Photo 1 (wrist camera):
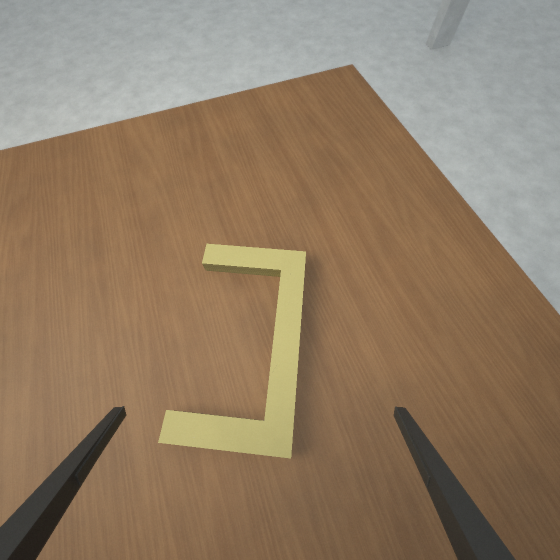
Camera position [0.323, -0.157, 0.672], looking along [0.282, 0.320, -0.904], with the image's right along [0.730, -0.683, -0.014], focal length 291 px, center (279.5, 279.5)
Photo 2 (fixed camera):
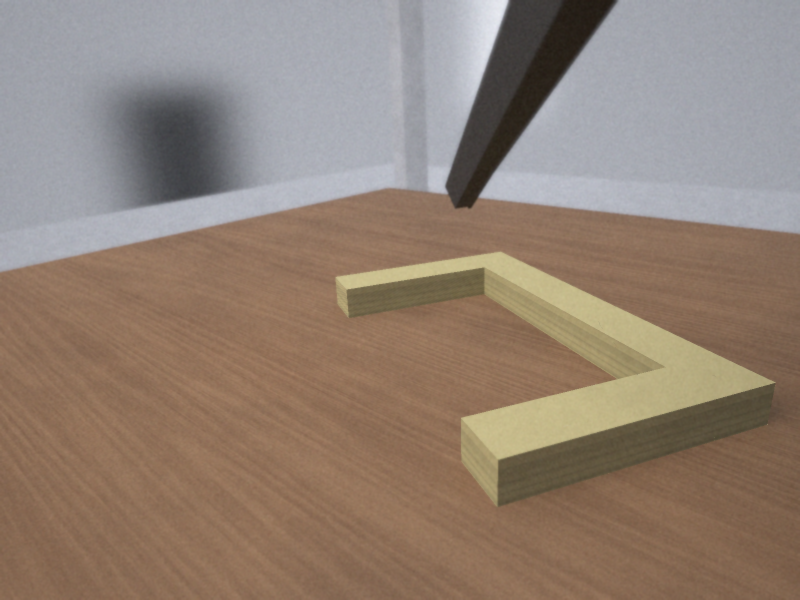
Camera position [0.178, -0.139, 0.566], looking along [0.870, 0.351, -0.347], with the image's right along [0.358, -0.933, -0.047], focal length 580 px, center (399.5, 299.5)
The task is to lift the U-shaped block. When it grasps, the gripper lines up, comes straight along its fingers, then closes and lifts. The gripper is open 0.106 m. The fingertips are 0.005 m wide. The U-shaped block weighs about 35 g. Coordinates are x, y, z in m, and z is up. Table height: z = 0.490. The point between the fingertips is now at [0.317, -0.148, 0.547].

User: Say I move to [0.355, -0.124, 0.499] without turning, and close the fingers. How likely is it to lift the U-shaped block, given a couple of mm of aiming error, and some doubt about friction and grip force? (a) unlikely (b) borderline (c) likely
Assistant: b
